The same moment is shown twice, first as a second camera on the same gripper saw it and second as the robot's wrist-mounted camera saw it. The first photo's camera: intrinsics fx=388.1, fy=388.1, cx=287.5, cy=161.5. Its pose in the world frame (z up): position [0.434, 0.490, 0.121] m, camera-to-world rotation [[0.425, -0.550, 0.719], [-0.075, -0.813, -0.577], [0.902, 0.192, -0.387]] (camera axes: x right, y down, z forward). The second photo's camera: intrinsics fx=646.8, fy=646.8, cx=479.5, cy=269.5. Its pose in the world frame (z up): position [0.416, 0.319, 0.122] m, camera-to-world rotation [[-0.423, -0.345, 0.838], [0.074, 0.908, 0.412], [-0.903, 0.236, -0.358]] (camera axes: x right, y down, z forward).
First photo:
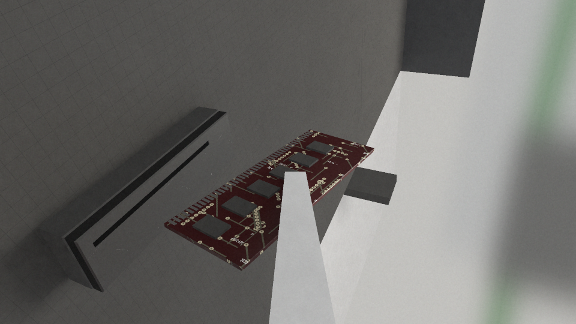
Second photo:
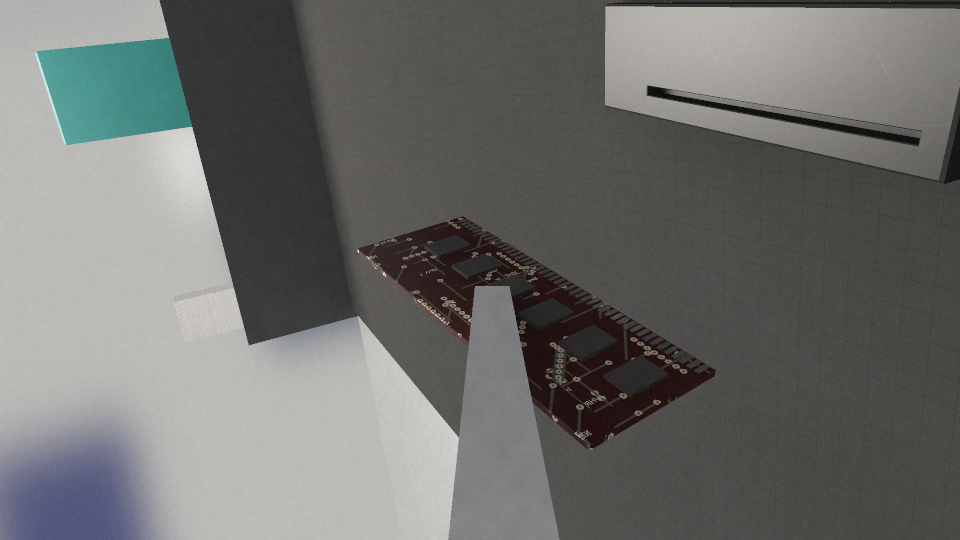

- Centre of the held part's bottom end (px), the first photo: (251, 168)
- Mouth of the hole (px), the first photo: (160, 186)
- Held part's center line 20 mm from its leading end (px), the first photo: (288, 183)
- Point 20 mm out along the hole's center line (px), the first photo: (189, 194)
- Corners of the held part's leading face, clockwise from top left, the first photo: (168, 219), (307, 131), (307, 133), (169, 223)
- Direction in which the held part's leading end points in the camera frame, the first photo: [-0.81, -0.29, 0.51]
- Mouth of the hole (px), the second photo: (753, 109)
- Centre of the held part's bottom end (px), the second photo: (564, 280)
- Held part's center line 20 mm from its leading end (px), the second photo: (503, 305)
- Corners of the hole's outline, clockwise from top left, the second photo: (649, 86), (916, 130), (913, 144), (648, 95)
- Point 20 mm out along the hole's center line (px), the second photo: (698, 120)
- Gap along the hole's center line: 67.0 mm
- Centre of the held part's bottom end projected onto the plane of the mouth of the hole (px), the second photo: (759, 225)
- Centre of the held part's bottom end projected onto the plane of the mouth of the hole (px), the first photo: (134, 142)
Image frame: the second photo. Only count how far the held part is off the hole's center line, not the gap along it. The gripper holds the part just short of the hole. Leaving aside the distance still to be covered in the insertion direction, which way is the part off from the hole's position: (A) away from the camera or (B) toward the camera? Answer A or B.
A
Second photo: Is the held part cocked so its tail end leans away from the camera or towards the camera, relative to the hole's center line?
Towards
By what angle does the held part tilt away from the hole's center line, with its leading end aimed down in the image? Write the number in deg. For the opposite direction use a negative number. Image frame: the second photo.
-4
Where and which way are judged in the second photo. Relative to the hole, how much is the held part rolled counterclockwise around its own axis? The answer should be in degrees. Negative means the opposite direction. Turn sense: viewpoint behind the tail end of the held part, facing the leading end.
-7
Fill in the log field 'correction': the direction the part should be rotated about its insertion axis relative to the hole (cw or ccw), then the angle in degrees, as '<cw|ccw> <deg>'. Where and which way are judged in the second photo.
ccw 7
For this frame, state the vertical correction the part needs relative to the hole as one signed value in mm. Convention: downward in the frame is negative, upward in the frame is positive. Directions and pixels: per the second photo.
+32.9 mm
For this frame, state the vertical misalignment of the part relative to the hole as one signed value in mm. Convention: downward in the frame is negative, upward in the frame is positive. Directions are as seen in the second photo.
-32.9 mm
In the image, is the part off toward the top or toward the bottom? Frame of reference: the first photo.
Top
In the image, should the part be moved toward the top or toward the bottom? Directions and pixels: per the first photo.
Bottom
